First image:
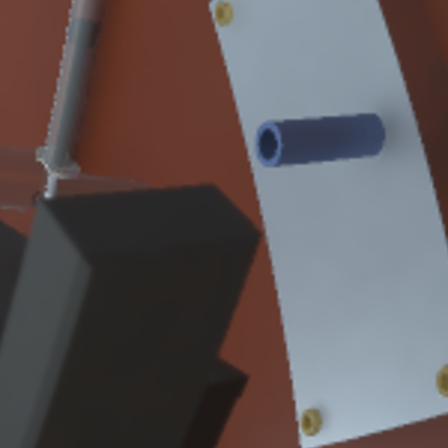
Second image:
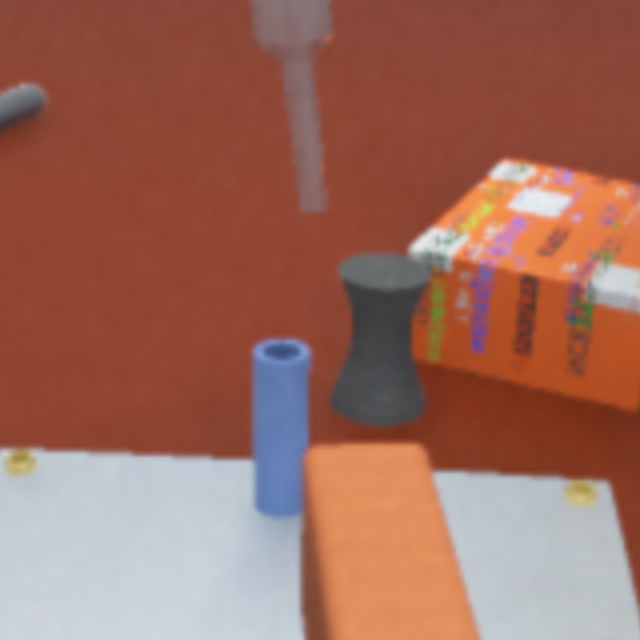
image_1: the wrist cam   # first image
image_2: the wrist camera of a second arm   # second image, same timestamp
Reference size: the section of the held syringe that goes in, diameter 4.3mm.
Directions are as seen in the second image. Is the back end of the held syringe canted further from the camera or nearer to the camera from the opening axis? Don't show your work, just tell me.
Further

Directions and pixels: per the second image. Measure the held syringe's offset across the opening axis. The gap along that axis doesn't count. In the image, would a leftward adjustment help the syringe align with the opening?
Yes

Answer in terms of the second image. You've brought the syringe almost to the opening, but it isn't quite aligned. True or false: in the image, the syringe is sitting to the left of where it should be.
False

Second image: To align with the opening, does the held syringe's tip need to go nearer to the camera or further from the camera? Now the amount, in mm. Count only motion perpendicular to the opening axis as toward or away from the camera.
7 mm further
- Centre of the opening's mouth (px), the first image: (268, 144)
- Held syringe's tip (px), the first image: (144, 191)
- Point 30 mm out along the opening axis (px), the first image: (133, 155)
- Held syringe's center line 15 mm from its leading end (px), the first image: (72, 184)
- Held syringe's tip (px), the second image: (313, 208)
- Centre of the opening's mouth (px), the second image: (281, 351)
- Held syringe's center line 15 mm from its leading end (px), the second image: (301, 102)
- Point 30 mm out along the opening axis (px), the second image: (283, 160)
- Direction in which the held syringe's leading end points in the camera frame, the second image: [0.12, 0.85, 0.51]
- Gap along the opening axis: 25 mm
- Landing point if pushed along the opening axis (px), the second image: (310, 371)
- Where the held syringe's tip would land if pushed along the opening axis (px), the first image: (255, 181)

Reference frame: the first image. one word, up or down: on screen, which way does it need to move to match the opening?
up

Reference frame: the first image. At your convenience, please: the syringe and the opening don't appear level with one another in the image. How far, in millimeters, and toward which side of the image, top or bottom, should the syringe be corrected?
Toward the top, 6 mm
